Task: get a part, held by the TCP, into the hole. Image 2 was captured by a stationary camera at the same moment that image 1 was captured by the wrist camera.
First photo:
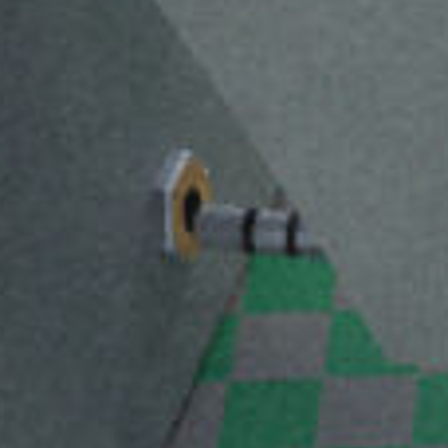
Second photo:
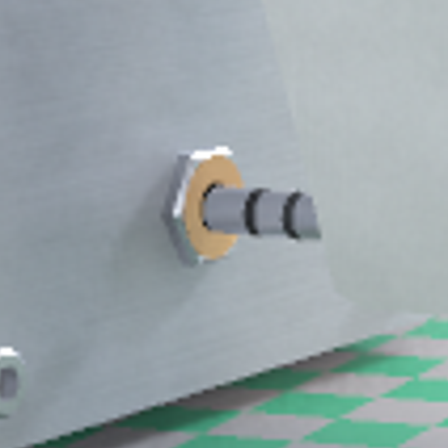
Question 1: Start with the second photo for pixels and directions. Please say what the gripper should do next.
Shift the part 0.2 cm further from the camera. Then guide it straight in.
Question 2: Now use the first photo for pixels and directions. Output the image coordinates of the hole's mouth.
(191, 210)
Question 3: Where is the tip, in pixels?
(198, 225)
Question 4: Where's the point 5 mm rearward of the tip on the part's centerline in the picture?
(258, 231)
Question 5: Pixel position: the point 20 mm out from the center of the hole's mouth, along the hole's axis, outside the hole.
(434, 233)
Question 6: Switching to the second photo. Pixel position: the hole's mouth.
(214, 207)
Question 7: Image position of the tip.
(212, 209)
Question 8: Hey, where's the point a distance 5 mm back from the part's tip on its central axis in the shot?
(266, 213)
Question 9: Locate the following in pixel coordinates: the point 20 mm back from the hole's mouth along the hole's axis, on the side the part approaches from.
(435, 223)
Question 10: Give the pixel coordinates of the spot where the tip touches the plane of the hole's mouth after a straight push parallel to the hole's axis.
(199, 208)
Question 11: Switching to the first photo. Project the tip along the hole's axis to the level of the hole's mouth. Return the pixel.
(183, 224)
